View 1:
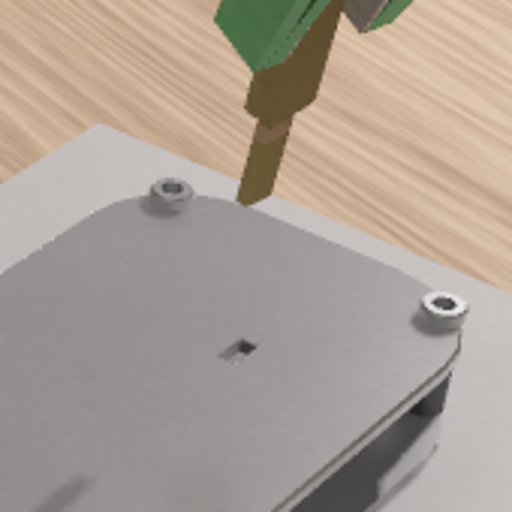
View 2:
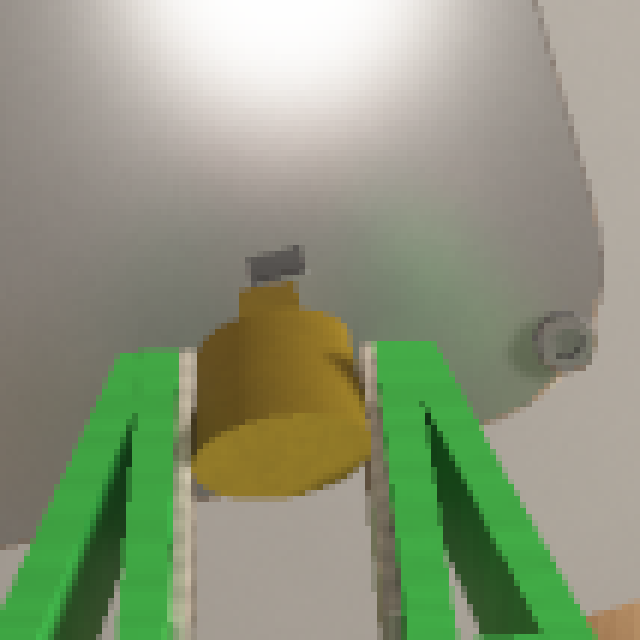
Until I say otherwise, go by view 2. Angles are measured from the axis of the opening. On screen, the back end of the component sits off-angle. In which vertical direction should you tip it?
Up

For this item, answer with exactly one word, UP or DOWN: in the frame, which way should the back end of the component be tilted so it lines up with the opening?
UP

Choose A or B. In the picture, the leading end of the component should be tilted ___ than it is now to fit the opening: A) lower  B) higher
A

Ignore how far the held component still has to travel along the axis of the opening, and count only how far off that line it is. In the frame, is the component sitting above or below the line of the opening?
Above

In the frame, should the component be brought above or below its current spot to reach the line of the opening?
Below

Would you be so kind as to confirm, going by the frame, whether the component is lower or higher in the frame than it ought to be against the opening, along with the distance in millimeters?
Higher, 1 mm

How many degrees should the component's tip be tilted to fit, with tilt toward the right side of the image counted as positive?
2°

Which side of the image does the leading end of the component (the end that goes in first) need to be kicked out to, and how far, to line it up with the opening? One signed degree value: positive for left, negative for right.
-2°
